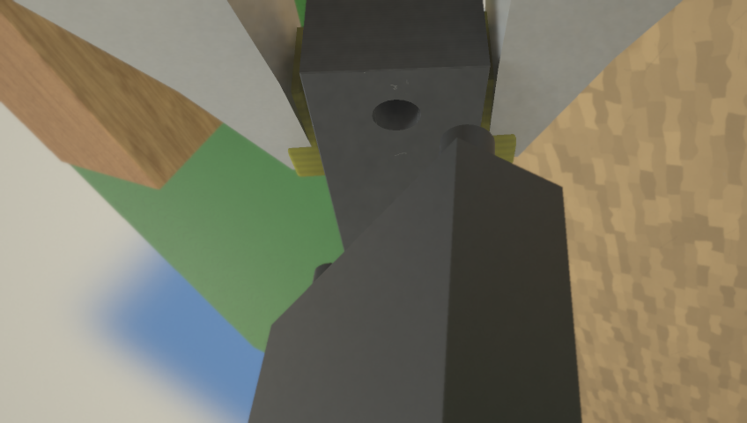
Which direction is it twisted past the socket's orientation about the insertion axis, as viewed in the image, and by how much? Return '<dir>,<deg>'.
clockwise,30
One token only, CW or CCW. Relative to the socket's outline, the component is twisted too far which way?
CW
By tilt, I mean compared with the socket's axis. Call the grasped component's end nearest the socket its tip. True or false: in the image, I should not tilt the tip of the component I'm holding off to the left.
False
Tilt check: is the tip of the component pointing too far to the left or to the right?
right
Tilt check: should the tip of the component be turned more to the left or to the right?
left
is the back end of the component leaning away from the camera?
no
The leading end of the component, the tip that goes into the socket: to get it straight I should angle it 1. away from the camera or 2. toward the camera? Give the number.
2
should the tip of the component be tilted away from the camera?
no
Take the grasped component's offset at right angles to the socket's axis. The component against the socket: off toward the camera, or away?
toward the camera
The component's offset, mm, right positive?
-1.8 mm
